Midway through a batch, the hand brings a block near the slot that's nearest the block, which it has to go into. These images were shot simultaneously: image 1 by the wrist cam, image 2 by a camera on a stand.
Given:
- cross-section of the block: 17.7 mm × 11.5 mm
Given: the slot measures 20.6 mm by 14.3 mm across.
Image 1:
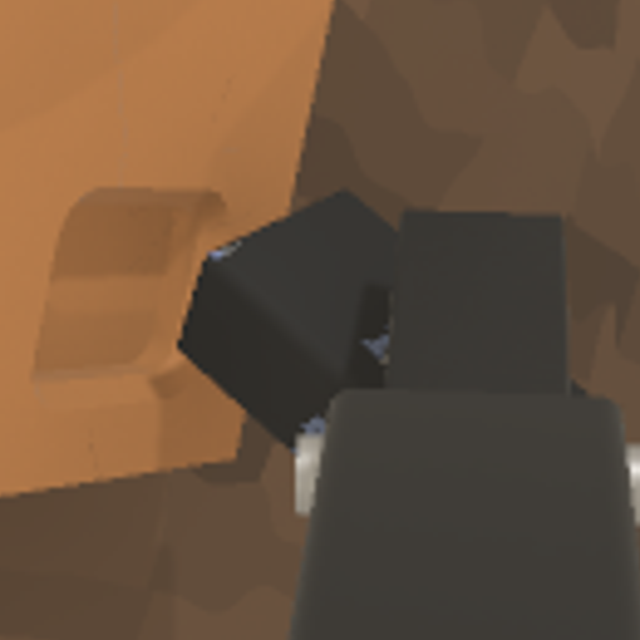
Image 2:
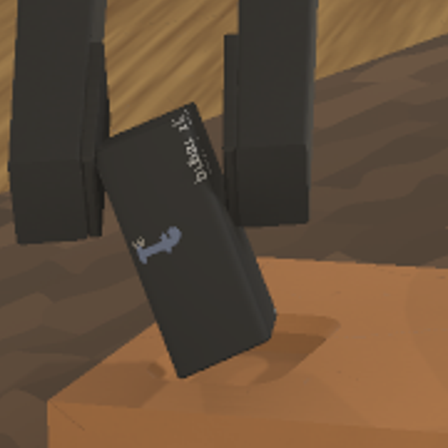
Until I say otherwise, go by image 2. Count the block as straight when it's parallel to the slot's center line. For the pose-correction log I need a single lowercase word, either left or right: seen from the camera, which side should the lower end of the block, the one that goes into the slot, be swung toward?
left
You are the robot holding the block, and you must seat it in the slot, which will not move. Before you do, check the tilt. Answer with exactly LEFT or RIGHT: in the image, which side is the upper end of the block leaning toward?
LEFT
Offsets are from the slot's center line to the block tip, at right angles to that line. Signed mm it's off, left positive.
1.9 mm
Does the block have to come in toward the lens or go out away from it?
out
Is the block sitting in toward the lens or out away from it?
in
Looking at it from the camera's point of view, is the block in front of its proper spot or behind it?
front
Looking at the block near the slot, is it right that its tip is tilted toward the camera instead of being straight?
Yes
